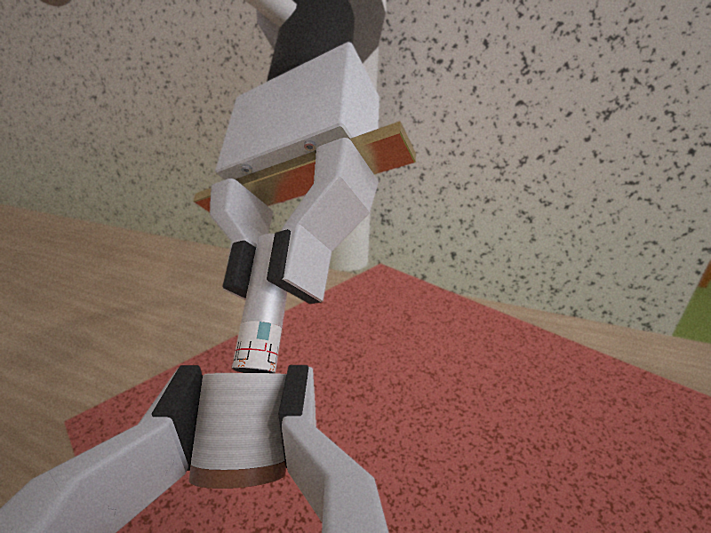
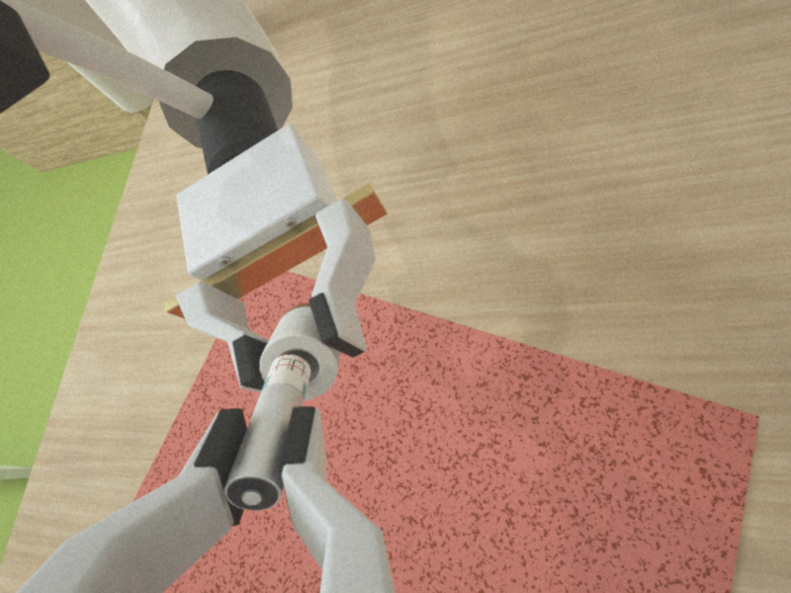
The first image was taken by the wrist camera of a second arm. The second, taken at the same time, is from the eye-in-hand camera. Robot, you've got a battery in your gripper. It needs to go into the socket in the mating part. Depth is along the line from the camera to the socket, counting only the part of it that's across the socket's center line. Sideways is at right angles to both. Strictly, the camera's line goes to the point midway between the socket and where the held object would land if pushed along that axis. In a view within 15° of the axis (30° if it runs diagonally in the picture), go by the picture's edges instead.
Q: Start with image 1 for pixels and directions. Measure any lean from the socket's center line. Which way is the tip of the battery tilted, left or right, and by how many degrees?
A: Left, 5 degrees
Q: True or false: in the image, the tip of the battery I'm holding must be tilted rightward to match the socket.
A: True
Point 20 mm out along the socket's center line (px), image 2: (287, 402)
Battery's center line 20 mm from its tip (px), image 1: (263, 314)
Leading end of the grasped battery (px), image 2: (291, 369)
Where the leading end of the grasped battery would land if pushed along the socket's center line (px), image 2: (291, 368)
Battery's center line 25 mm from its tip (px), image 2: (275, 420)
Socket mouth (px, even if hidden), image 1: (248, 374)
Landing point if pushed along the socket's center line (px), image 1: (253, 374)
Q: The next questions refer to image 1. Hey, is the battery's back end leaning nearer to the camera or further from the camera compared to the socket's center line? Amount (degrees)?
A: Further, 4°
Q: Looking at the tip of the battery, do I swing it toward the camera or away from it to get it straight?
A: Away
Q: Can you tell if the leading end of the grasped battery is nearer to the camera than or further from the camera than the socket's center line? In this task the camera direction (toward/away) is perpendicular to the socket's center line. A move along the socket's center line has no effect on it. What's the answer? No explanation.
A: Nearer
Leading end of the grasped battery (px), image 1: (253, 371)
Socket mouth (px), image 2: (298, 369)
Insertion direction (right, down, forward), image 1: [0.01, 0.94, -0.34]
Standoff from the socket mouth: 0.9 mm
